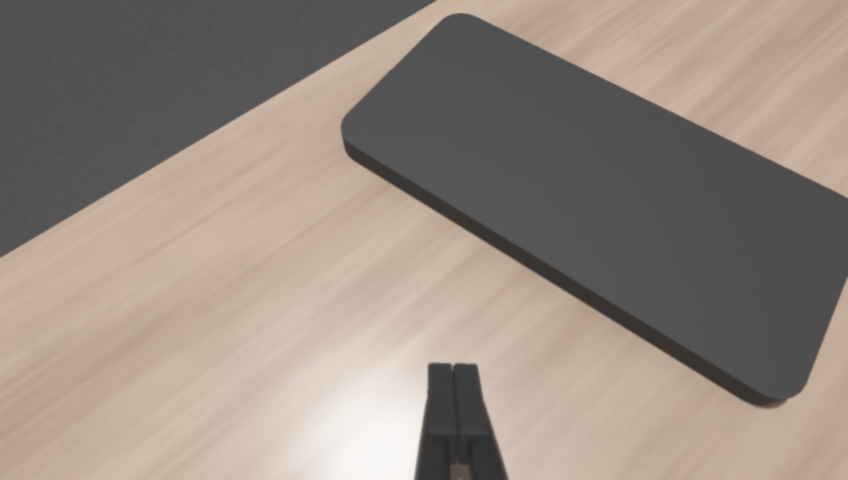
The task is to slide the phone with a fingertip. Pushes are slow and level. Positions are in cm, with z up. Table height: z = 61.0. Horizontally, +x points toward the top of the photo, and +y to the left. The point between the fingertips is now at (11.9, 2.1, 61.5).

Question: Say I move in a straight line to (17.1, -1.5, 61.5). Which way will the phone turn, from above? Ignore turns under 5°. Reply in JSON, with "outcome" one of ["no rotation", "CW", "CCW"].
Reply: {"outcome": "no rotation"}
